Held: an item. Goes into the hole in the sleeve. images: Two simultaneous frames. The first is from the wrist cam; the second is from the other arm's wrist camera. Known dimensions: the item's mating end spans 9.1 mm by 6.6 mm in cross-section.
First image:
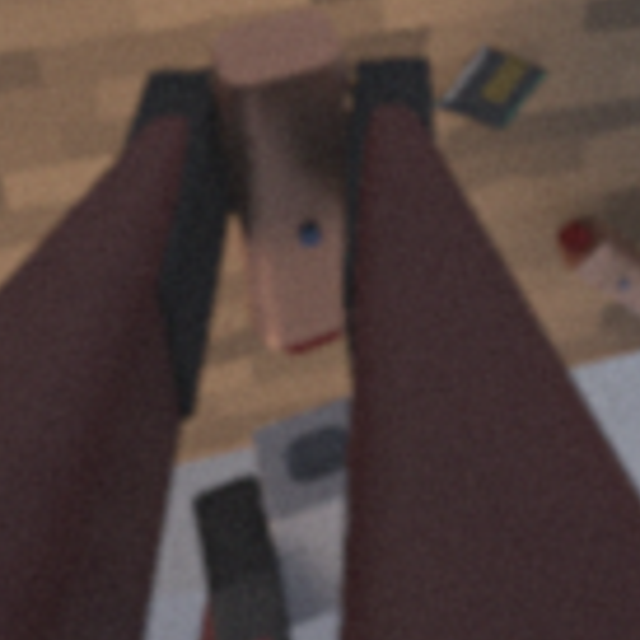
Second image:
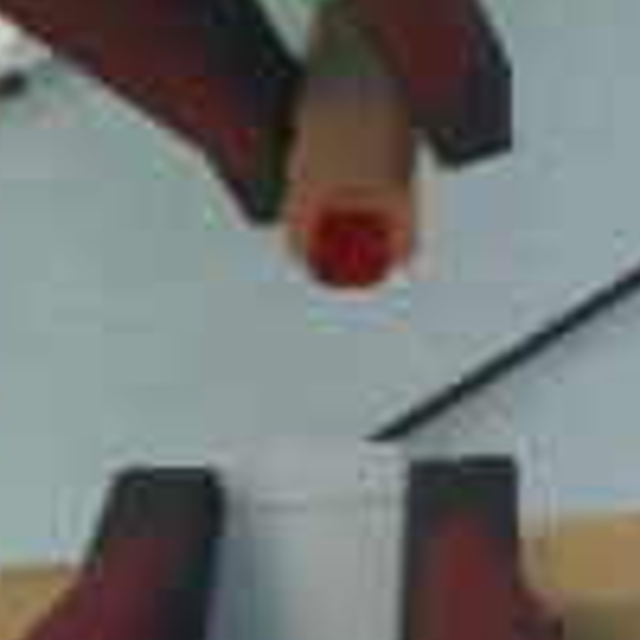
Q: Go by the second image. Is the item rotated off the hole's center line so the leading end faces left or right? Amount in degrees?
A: 0°
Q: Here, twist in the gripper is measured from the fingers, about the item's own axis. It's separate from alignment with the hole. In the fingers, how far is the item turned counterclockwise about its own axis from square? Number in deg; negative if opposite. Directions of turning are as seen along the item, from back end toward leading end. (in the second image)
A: 20
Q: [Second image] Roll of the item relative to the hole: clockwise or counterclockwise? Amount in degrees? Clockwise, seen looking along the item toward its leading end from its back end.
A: 0°
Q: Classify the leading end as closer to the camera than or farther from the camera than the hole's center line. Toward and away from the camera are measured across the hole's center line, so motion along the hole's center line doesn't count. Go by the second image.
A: closer
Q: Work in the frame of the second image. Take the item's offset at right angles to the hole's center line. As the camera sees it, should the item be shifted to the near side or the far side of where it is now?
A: the far side
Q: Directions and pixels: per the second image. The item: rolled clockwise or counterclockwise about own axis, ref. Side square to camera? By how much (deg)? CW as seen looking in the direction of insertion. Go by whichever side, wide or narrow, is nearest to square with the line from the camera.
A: Unclear from this view: probably between 29° clockwise and 1° clockwise. I'd look again from closer, or from another side.
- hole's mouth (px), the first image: x=318, y=453
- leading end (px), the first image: x=311, y=330
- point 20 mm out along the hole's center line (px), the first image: x=306, y=356
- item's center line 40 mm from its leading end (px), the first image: x=282, y=90
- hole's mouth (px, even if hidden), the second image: x=328, y=488
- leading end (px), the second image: x=348, y=268
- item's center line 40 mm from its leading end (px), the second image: x=365, y=56
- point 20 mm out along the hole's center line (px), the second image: x=340, y=338
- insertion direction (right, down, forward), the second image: [0.03, 0.64, -0.76]
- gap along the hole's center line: 28 mm
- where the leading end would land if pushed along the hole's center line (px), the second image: x=332, y=470
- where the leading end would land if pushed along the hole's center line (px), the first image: x=328, y=469
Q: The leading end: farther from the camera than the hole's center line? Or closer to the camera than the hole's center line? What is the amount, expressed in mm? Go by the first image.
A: closer, 3 mm
